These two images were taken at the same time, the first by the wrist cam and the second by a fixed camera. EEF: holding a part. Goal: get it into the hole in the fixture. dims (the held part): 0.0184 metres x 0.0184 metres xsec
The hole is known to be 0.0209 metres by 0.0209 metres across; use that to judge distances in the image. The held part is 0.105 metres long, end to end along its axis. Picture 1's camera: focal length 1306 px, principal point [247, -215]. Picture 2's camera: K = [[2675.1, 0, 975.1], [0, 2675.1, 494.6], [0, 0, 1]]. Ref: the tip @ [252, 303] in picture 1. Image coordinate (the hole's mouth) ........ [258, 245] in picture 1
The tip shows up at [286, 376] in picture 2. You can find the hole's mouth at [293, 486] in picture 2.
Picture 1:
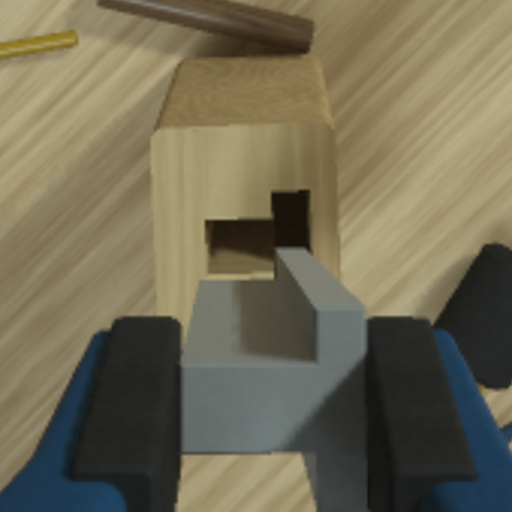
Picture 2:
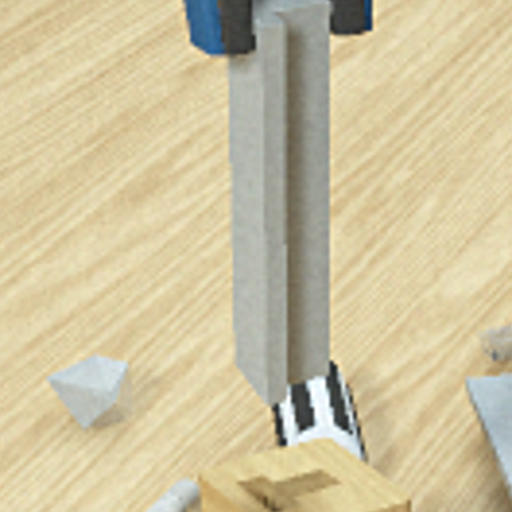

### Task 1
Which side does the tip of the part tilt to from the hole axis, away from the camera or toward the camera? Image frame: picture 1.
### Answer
Away
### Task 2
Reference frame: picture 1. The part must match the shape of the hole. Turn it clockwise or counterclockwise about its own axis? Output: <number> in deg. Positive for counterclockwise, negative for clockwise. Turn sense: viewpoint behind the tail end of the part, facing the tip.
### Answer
2
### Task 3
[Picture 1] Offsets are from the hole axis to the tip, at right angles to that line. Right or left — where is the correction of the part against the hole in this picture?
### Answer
Right
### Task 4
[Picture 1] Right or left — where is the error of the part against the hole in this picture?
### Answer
Left
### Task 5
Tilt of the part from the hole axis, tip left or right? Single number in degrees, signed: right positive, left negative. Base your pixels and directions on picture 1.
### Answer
-1
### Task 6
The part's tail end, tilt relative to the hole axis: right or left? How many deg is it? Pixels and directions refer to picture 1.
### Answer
Right, 1°
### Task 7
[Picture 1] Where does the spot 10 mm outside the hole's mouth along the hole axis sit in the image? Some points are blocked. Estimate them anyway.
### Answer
[258, 263]
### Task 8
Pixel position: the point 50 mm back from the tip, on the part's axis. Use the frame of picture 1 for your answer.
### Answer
[259, 339]
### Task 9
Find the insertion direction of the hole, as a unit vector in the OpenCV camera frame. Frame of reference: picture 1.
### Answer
[0.02, 0.02, 1.00]
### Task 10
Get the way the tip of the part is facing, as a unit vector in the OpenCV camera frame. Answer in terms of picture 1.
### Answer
[-0.02, 0.28, 0.96]
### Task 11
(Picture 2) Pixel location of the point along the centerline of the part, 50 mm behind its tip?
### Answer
[285, 206]
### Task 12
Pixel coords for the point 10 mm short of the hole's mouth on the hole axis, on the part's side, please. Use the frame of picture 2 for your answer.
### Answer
[290, 450]
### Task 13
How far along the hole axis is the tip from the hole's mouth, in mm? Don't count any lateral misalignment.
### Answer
29.5 mm
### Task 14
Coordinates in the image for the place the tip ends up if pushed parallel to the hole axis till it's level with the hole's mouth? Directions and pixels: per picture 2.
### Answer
[296, 485]
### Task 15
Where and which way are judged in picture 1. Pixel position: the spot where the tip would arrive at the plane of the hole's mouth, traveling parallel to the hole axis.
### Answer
[254, 247]
